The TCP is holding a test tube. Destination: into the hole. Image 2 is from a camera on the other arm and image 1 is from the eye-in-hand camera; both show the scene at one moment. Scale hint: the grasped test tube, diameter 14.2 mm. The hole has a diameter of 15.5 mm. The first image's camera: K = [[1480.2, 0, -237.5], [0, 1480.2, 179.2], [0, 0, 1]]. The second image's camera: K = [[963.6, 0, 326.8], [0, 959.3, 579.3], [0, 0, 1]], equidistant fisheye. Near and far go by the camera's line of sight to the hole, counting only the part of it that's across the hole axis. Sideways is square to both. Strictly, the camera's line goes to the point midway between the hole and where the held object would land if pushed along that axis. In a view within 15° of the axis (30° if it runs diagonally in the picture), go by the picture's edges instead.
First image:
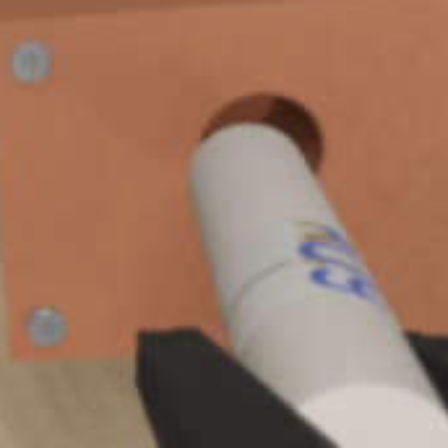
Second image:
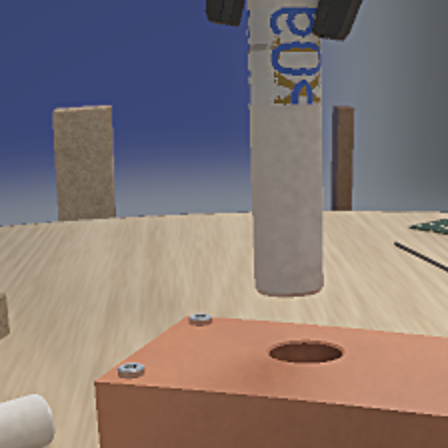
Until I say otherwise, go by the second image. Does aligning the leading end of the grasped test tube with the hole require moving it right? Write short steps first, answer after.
Tip at (289, 290), hole at (305, 351)
Gap along the axis ≈ 12.7 mm
Pushed straight in, it lands at (289, 348)
Its miss has a component of 16.7 px left
Scale that way ≈ 4.76 px/mm
Offset = 16.7 / 4.76 = 3.5 mm
Answer: Yes

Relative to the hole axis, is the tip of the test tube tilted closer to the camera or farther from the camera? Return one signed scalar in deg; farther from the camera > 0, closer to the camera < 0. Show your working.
If it were straight, the test tube would be seen about 76° from end-on
It's seen about 78° from end-on
Its back end leans 78 - 76 = 2° farther from the camera, so its tip points closer to the camera
Answer: -2

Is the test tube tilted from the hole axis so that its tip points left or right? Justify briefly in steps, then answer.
Tip at (289, 290)
50 mm back along its center line: (284, 50)
If it were straight, that would be at (291, 50)
The difference has a component of 7.1 px left
At about 5.16 px/mm, that's 7.1 / 5.16 = 1.4 mm
Its back end leans asin(1.4 / 50) = 2° that way, so its tip points right
Answer: Right

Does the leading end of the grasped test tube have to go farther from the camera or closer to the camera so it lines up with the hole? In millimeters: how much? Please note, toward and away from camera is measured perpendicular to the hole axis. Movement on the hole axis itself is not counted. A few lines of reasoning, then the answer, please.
The second image: tip at (289, 290), hole at (305, 351)
The first image: tip at (245, 177), hole at (261, 153)
Let g be the gap along the axis, d the offset away from the second image's camera, and s the offset to the right in the second image
s ≈ -3.5 mm
In the second image it looks 12.7 mm out along the axis: 0.95 g + 0.3 d = 12.7
In the first image it looks 1.8 mm out along the axis: 0.33 g - 0.93 d + 0.17 s = 1.8
Solving: g = 12.8 mm, d = 1.9 mm
Answer: Closer, 1.9 mm
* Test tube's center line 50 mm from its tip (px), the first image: (307, 330)
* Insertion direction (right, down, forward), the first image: [0.15, -0.31, 0.94]
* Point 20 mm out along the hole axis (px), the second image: (306, 258)
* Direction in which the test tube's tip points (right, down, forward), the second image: [0.01, 0.87, 0.49]
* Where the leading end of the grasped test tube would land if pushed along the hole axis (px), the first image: (230, 148)
